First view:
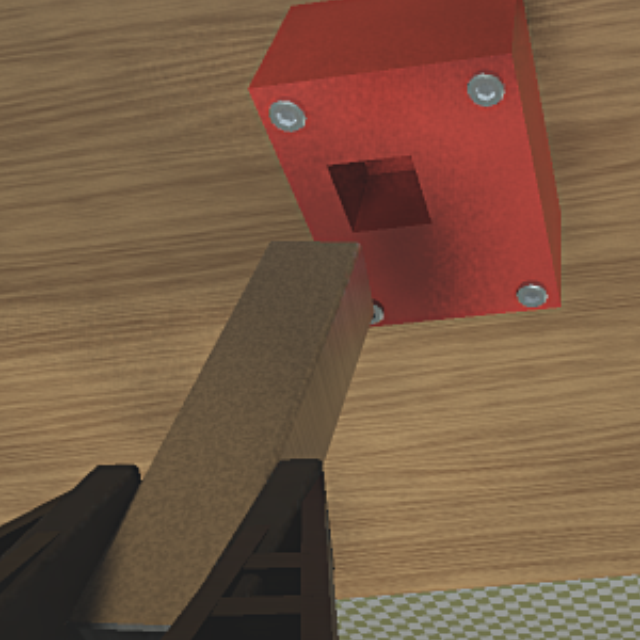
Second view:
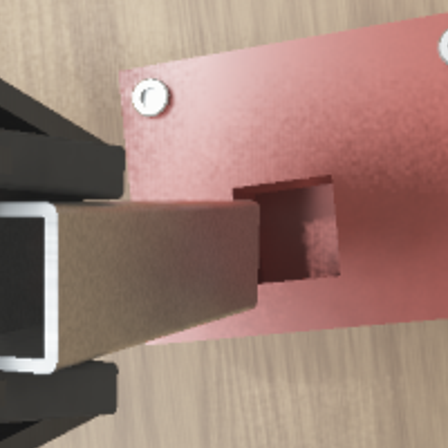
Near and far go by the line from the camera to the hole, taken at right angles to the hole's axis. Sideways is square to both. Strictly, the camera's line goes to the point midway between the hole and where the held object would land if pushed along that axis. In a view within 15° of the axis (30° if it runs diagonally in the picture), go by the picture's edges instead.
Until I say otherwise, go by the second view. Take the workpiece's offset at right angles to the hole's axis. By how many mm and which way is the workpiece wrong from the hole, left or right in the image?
5.8 mm left
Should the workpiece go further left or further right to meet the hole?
right
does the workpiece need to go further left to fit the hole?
no
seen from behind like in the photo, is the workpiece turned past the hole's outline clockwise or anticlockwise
clockwise
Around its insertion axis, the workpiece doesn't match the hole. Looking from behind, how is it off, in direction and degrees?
Clockwise by 8°
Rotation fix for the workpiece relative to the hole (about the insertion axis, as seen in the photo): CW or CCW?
CCW
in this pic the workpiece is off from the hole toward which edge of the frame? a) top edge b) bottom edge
b
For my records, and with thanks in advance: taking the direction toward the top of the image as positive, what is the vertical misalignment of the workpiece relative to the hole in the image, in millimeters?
-3.8 mm
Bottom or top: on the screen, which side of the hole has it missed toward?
bottom
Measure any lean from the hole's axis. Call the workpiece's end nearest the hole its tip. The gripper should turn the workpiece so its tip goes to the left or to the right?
So the tip goes to the left.
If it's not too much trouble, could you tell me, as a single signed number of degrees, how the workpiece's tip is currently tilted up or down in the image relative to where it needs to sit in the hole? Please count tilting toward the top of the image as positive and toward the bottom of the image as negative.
+3°
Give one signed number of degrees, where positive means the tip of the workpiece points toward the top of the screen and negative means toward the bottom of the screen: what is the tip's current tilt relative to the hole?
3
